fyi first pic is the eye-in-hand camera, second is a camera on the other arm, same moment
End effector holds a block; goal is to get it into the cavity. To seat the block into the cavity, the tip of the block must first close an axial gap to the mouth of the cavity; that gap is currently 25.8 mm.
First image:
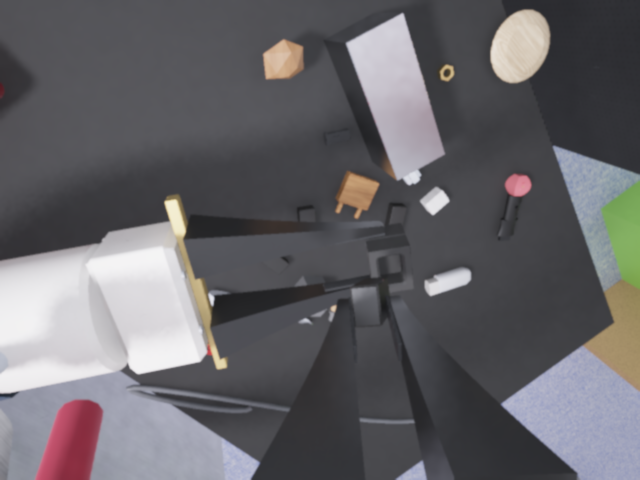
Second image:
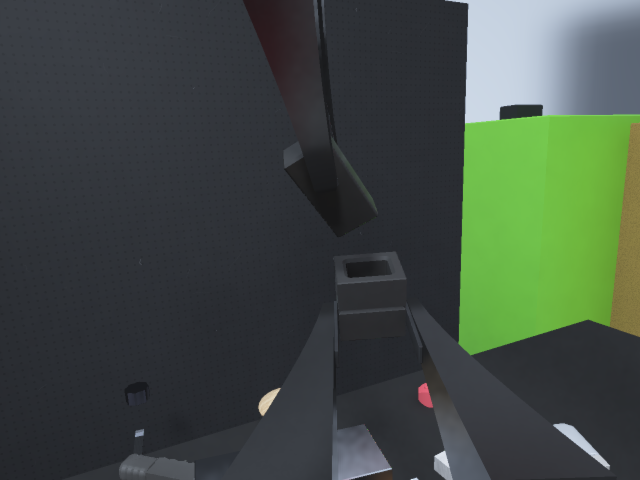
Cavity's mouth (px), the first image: [391, 271]
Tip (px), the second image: [356, 219]
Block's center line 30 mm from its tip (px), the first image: [367, 304]

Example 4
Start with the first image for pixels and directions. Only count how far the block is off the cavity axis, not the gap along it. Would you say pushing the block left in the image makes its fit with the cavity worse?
Yes

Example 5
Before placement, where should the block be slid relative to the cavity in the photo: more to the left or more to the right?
It should be slid more to the right.
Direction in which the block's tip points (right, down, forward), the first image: [0.27, -0.01, 0.96]
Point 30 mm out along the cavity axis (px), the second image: [366, 196]

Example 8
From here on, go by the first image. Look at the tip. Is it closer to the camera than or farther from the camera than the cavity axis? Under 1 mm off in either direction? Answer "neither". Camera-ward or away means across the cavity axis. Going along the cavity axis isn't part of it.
Closer
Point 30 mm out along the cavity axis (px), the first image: [401, 305]
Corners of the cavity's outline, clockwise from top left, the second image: [345, 260], [387, 257], [392, 272], [347, 276]
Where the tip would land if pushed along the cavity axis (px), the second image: [358, 280]
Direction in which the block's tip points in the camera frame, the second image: [0.53, 0.64, 0.56]
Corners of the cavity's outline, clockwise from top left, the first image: [378, 259], [402, 255], [405, 283], [381, 286]
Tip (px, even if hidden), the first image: [377, 294]

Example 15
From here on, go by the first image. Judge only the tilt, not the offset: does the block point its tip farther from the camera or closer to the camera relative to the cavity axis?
Farther

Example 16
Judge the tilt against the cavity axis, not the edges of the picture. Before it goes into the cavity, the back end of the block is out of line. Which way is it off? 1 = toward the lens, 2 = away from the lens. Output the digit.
1
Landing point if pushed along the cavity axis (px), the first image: [371, 266]

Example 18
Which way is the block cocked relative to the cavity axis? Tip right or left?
Right

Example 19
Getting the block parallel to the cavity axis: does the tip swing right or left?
Left
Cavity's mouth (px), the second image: [368, 266]
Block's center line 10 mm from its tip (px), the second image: [342, 199]

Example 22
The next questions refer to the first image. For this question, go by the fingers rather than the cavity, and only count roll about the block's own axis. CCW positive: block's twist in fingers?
+3°

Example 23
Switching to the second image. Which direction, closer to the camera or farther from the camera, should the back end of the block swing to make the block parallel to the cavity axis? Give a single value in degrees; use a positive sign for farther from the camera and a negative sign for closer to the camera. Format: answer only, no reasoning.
15

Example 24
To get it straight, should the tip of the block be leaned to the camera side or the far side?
Lean it 15° to the camera side.

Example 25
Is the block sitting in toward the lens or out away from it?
in

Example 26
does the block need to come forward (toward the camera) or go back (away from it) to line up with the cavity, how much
back, 10.3 mm
